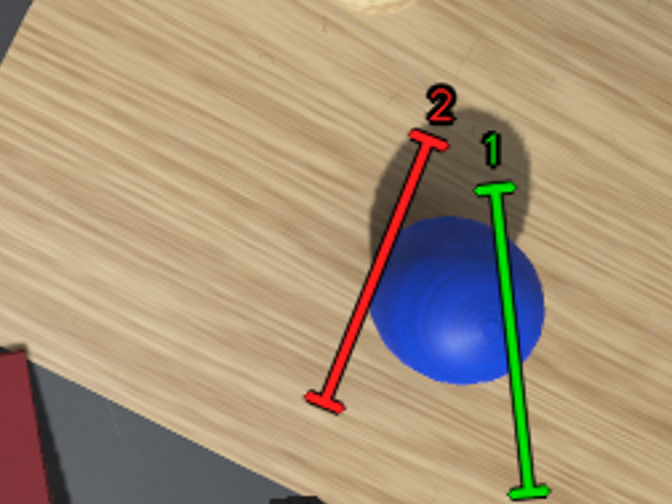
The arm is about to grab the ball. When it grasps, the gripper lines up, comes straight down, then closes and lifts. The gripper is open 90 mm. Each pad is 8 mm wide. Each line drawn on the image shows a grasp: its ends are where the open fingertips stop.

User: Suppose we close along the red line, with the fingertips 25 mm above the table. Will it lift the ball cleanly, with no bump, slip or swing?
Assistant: No.
